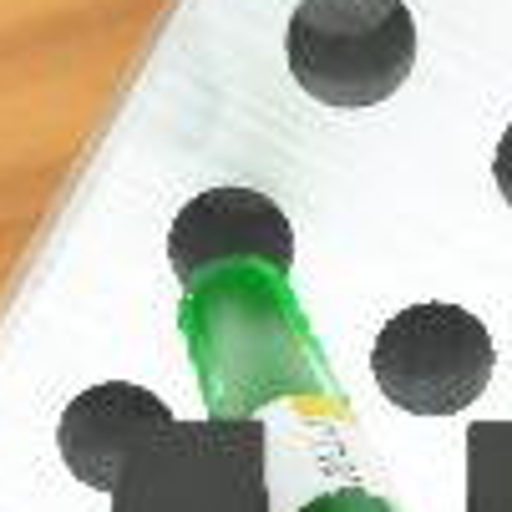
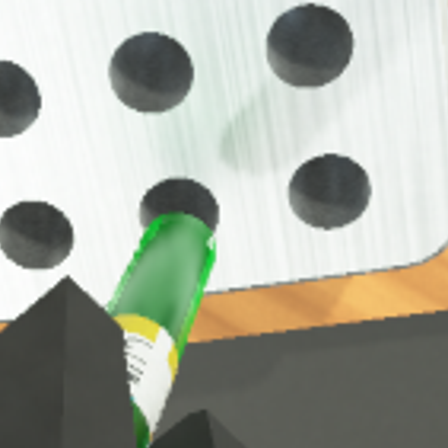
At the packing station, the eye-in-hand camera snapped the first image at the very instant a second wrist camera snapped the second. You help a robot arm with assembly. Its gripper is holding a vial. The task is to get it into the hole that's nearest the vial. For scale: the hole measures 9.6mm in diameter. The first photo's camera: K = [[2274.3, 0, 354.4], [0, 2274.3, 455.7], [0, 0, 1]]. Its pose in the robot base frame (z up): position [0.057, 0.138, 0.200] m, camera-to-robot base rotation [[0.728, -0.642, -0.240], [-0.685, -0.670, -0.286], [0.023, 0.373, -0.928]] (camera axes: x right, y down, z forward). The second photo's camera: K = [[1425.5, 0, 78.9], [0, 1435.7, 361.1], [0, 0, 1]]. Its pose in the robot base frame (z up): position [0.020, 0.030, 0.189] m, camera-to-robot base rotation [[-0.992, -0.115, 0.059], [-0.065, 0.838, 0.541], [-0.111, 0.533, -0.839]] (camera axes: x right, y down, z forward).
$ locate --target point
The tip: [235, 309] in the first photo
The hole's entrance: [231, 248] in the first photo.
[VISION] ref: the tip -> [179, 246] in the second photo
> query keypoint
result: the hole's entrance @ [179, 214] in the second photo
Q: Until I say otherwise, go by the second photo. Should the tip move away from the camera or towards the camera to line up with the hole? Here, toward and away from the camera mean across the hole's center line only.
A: away

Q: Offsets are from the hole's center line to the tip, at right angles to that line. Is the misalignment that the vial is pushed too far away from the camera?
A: No

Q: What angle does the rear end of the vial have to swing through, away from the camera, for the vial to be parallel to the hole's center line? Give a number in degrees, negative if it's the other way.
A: +6

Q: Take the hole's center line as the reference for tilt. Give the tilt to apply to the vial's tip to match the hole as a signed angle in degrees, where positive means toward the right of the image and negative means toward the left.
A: -7°

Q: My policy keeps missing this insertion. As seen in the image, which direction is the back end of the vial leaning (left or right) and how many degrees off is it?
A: Left, 7 degrees

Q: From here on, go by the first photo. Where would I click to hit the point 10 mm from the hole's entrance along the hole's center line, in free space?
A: [227, 289]

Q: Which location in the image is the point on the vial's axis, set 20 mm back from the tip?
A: [277, 408]

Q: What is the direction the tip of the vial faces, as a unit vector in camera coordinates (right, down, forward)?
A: [-0.18, -0.37, 0.91]

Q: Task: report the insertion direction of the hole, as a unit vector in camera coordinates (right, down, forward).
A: [-0.02, -0.37, 0.93]

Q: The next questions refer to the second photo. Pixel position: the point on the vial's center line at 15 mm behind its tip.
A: [157, 298]

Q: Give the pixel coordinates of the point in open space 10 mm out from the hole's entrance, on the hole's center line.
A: [174, 254]

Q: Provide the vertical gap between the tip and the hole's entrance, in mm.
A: 10.5

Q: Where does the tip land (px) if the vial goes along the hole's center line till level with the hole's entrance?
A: [184, 204]

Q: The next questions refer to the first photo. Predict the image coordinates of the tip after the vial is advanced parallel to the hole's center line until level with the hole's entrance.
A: [239, 265]
